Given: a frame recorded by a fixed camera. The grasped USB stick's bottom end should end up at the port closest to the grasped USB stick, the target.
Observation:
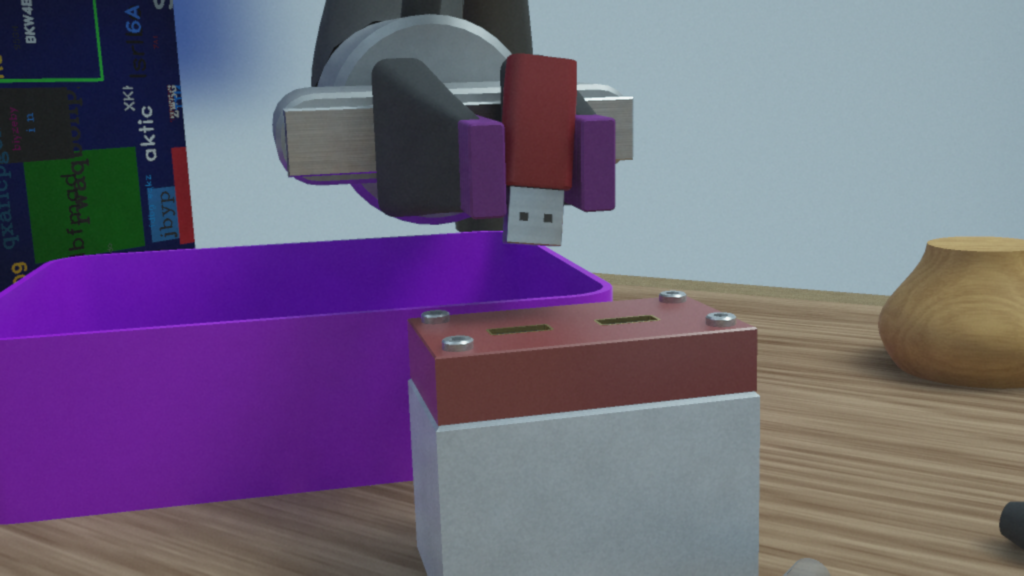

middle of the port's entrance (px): (519, 329)
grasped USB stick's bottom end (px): (531, 244)
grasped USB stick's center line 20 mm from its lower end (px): (537, 150)
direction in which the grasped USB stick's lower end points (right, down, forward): [-0.06, 1.00, 0.00]
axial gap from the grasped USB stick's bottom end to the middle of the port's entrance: 16.7 mm
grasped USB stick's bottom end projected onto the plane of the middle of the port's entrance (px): (534, 321)

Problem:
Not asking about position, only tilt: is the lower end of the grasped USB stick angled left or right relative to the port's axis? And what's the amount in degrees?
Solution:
5° left

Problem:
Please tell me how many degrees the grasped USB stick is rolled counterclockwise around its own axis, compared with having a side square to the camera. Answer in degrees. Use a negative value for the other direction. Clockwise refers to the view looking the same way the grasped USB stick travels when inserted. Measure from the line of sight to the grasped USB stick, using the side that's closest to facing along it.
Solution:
15

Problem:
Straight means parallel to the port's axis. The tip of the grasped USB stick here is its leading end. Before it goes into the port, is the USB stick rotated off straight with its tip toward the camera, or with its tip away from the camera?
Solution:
It's rotated with its tip toward the camera.

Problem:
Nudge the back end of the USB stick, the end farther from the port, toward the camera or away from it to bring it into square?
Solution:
Toward the camera

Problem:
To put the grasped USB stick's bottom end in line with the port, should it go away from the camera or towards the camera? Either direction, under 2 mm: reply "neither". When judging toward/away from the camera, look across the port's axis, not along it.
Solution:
towards

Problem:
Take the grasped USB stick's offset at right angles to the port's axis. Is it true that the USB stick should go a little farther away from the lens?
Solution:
No
